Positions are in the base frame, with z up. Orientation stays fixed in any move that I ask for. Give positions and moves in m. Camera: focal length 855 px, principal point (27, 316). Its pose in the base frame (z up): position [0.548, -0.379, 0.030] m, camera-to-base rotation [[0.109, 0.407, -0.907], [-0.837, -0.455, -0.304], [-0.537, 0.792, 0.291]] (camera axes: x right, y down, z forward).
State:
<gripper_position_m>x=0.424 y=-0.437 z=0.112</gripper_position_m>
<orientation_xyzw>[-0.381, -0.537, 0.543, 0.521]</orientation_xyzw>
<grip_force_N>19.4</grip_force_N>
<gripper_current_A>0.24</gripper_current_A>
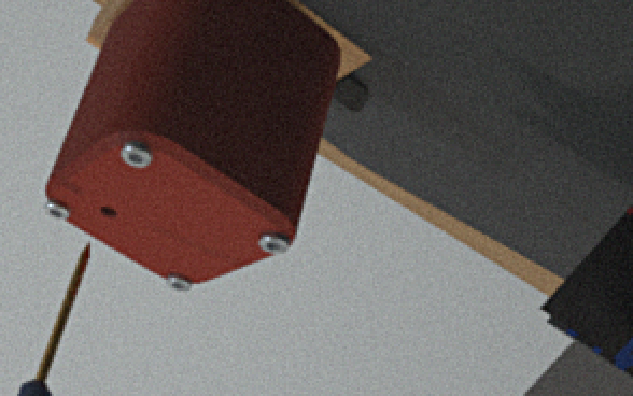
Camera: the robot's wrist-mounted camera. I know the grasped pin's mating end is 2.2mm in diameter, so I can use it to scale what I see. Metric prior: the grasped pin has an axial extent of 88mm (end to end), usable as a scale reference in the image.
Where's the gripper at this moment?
x=0.424 y=-0.437 z=0.112
